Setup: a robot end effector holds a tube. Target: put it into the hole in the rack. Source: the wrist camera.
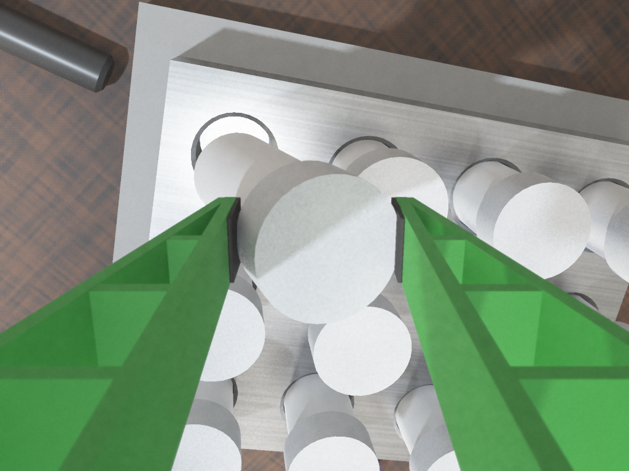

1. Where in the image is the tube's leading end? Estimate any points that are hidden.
(235, 174)
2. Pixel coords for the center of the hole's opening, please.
(235, 156)
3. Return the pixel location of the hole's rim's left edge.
(195, 157)
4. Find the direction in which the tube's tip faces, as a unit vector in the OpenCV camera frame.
[-0.36, -0.29, 0.88]
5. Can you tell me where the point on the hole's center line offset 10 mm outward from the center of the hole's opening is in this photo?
(235, 162)
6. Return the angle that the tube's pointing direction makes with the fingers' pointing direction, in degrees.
21
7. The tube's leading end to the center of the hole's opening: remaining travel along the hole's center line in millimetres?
Unclear when looking along the axis: about 13 to 36 mm. A side view would settle it.
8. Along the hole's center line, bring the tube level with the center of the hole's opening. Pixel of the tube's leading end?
(235, 159)
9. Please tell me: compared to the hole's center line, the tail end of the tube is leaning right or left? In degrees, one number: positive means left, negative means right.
-14
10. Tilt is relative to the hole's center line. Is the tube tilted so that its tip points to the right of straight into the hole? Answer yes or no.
no
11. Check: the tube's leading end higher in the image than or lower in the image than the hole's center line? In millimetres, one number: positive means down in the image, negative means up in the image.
1.0
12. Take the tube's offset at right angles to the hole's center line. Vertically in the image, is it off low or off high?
Low
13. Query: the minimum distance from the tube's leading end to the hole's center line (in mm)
1.0
